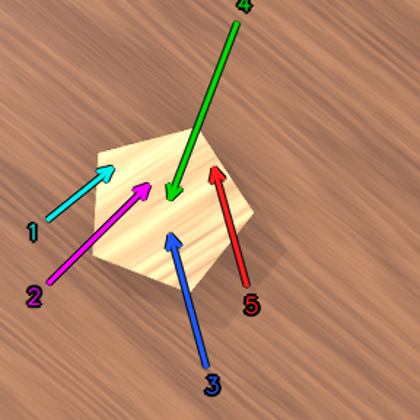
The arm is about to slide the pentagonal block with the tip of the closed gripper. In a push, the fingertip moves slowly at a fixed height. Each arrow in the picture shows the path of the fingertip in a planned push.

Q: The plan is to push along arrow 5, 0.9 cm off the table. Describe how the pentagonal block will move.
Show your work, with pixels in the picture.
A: The push goes from (246, 285) to (214, 168).
In the picture, it goes mostly up.
The center of mass is at (164, 209).
The push's line passes right of the center of mass.
Pushing up, right of the center of mass, turns it counterclockwise.
Answer: It slides, and turns counterclockwise by about 35° (seen from above).
